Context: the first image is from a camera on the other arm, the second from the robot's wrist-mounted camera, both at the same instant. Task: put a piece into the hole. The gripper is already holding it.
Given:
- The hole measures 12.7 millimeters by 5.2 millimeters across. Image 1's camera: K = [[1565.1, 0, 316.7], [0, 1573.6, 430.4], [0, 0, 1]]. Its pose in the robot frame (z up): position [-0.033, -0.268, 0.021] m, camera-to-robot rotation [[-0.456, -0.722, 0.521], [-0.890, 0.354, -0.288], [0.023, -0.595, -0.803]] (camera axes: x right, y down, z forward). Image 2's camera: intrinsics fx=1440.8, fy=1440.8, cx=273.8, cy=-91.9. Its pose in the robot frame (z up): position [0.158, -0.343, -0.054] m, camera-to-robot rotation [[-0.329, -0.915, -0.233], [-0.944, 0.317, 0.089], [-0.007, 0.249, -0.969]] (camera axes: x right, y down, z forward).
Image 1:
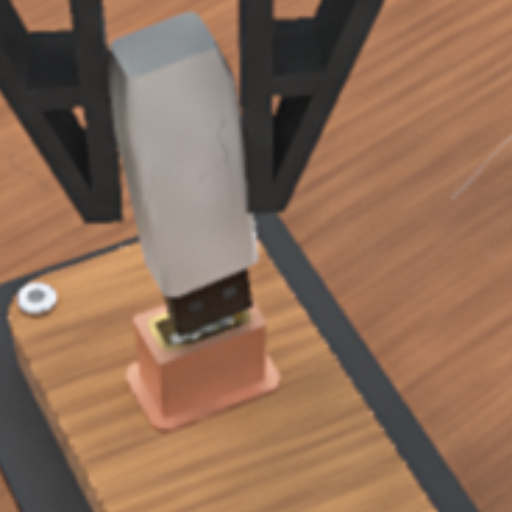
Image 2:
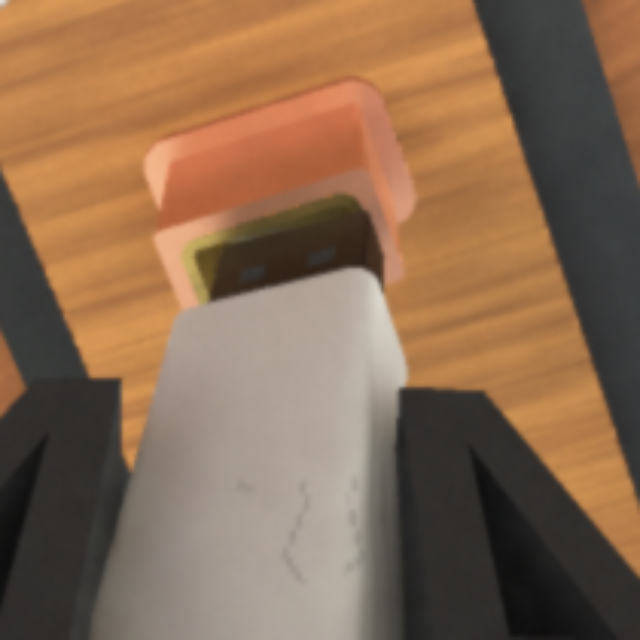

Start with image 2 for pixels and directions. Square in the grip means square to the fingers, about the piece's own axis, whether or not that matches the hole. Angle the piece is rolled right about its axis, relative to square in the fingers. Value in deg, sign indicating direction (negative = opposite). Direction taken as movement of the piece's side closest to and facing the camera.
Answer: -20.0
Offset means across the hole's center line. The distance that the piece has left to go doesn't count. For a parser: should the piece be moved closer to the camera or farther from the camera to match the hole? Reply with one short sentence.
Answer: It should be moved farther from the camera.
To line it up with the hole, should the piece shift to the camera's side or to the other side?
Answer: the other side
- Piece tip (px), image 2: [302, 251]
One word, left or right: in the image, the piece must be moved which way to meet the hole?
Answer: left
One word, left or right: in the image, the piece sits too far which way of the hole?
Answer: right
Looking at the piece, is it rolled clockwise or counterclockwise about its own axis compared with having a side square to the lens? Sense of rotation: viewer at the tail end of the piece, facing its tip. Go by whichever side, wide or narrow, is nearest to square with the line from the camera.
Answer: Counterclockwise
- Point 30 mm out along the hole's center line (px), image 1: [191, 172]
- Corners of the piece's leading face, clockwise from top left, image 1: [167, 317], [241, 286], [254, 307], [179, 339]
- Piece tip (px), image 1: [211, 312]
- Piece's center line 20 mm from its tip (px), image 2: [279, 413]
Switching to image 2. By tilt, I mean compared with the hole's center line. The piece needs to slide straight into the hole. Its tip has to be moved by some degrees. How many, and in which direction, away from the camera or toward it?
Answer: 2.2 degrees, away from the camera.
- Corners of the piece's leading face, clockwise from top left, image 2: [219, 245], [368, 207], [385, 258], [238, 294]
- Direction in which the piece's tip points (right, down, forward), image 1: [0.05, 0.55, 0.83]
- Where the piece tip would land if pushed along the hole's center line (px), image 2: [302, 247]
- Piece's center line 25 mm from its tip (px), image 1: [190, 197]
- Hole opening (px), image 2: [279, 256]
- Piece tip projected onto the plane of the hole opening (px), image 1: [211, 315]
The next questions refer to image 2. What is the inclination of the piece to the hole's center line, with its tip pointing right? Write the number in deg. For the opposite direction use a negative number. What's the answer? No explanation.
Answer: 4.8
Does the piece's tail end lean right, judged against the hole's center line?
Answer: No
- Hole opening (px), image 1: [199, 320]
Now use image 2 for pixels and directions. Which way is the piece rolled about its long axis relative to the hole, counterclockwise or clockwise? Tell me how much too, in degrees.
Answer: Clockwise, 0.9°
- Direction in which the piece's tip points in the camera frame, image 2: [0.09, -0.29, 0.95]
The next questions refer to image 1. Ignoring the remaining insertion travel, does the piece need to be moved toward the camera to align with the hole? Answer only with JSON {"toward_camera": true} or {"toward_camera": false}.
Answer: {"toward_camera": true}
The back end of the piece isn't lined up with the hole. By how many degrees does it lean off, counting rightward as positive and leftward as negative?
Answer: -4.7°
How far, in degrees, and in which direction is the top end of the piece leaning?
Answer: 4.7° to the left
